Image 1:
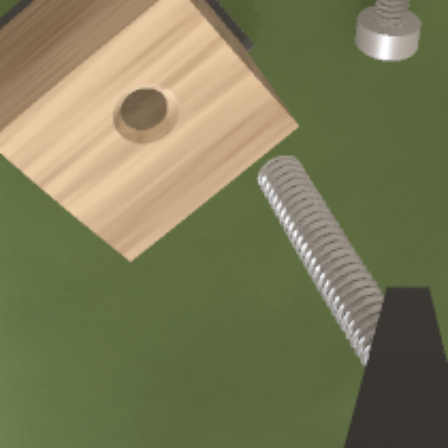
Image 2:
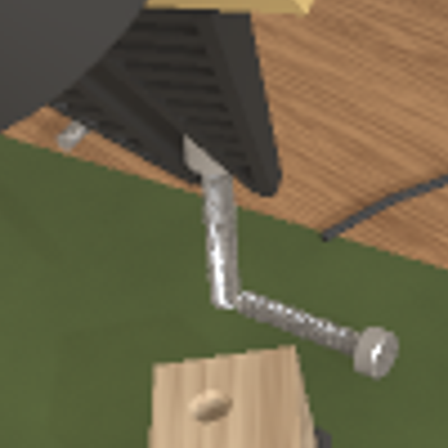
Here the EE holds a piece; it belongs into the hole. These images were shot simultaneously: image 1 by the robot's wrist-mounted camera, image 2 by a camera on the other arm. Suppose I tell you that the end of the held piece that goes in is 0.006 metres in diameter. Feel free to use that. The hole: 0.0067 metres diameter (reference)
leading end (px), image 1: (278, 171)
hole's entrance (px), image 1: (146, 114)
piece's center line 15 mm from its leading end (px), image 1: (329, 258)
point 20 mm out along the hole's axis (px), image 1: (185, 200)
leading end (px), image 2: (225, 300)
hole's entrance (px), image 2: (210, 406)
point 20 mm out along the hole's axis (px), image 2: (189, 333)
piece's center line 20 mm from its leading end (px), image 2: (220, 223)
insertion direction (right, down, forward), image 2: [0.08, 0.75, 0.65]
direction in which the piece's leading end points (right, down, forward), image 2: [-0.06, 0.73, 0.68]
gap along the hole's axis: 18 mm
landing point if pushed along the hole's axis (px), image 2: (242, 367)
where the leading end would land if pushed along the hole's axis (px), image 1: (232, 98)
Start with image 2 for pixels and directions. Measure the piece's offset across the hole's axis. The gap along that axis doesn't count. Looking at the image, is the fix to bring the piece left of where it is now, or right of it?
The fix is to bring it left.
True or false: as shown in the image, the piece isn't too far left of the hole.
True
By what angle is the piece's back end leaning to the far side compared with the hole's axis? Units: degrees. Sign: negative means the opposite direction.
-4.4
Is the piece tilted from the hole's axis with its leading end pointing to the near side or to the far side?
far side
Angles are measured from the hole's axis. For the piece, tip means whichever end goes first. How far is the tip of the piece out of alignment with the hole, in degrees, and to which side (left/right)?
7.3 degrees, left
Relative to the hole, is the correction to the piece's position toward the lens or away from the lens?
Toward the lens
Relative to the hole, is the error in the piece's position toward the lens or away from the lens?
Away from the lens
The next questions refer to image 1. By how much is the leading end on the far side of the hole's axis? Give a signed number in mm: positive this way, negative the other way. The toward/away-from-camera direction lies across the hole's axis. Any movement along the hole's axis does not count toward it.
+4
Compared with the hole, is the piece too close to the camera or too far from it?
Too far
